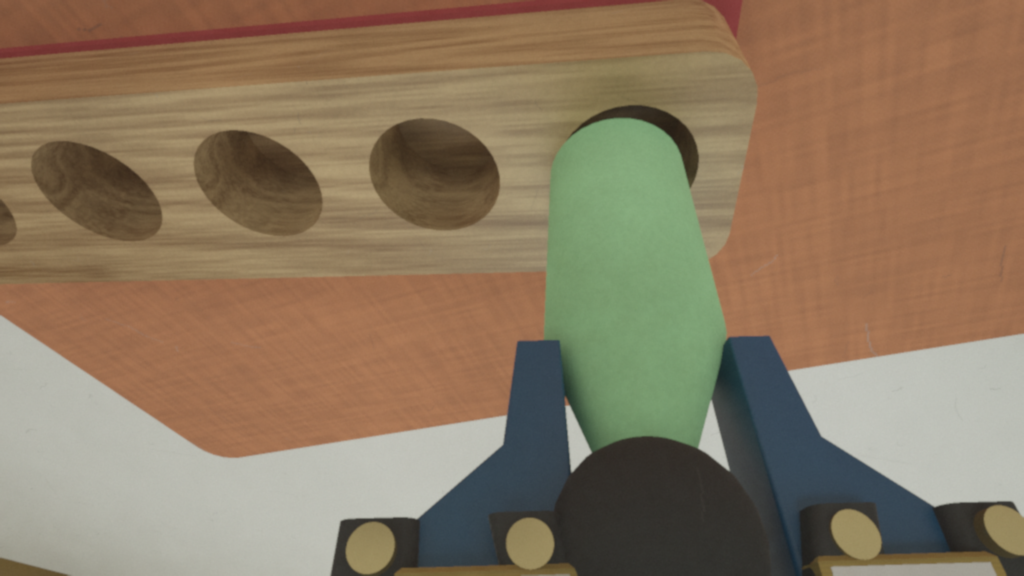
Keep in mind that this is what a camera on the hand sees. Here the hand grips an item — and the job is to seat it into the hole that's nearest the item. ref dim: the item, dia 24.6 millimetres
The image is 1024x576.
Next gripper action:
Move the item 2.3 mm to the right and 0.9 mm toward the viewer. Then push it straight in.
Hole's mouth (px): (626,170)
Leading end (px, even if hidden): (615,176)
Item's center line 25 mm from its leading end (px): (624,266)
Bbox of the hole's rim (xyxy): [557, 105, 698, 224]
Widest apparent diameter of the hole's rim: 142 px
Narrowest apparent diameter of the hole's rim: 117 px
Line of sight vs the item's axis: 34°
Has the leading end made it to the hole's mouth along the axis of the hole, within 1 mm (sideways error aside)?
Yes
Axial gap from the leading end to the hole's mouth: 0.3 mm
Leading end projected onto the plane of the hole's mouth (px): (615,175)
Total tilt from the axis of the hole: 1°
